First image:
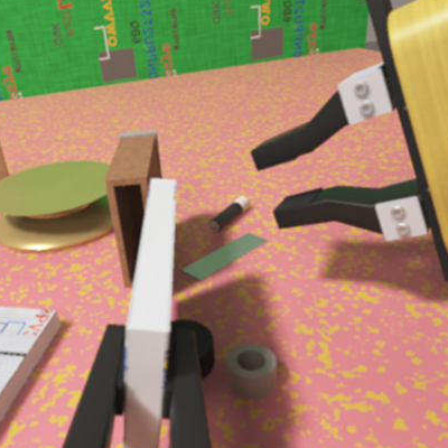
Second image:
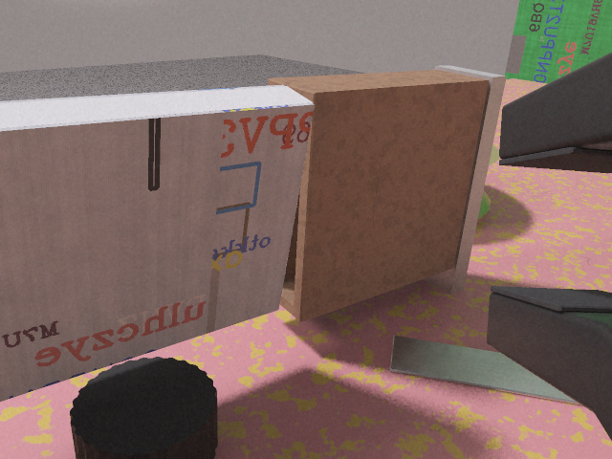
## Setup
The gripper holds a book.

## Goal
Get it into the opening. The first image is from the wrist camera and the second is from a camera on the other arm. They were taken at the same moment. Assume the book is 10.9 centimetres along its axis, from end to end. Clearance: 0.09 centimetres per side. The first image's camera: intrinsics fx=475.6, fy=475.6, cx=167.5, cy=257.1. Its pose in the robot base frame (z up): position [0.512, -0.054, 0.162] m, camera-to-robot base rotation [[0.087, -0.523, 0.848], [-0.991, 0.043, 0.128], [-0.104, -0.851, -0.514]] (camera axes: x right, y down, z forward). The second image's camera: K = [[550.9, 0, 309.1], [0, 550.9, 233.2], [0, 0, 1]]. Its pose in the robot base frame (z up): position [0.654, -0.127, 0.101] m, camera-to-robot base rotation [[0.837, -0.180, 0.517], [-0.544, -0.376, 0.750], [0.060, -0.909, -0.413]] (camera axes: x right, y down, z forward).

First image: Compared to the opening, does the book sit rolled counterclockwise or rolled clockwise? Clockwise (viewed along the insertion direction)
clockwise
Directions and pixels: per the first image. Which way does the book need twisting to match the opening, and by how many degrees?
Counterclockwise, 10°
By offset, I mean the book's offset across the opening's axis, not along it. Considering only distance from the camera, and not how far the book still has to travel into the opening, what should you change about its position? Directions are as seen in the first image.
Move it farther from the camera
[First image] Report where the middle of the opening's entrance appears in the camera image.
(135, 236)
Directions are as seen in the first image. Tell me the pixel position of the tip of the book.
(160, 232)
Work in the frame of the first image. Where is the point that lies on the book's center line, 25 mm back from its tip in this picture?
(157, 258)
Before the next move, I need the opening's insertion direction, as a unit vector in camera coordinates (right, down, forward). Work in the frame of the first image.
[0.03, -0.52, 0.85]
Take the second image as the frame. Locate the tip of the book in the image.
(282, 206)
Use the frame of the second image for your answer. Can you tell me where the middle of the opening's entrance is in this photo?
(284, 205)
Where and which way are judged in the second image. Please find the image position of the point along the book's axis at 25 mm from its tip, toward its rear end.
(187, 225)
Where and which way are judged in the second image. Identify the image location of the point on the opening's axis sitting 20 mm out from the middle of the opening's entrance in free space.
(220, 218)
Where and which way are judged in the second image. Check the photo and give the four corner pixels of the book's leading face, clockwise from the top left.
(284, 84), (315, 104), (279, 309), (256, 283)
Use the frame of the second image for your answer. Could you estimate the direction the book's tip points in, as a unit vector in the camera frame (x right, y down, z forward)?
[0.81, -0.20, 0.56]
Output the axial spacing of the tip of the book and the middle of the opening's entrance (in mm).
11
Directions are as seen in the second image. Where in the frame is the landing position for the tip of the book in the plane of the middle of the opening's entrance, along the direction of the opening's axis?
(317, 199)
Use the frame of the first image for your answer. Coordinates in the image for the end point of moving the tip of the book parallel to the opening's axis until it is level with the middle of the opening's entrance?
(161, 222)
